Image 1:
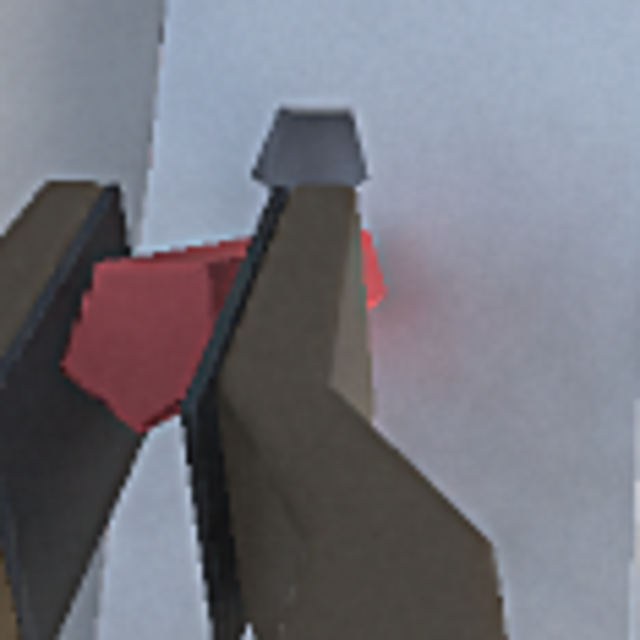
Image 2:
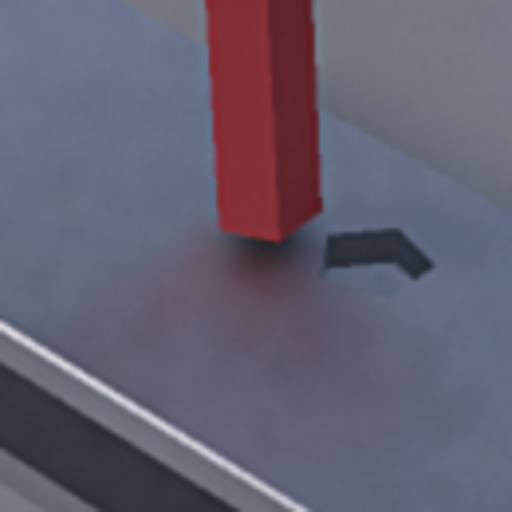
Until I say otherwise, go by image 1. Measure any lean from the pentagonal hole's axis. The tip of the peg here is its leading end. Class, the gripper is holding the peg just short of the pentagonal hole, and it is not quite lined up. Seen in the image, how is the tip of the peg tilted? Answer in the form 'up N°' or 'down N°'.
up 4°
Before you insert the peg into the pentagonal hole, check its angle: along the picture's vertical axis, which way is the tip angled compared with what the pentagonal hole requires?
Up
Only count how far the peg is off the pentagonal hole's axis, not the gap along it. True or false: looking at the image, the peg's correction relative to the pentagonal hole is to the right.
False
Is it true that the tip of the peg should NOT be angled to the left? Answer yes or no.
yes
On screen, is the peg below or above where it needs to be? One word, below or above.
below
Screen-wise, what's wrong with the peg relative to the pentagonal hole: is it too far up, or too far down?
It's too far down on the screen.
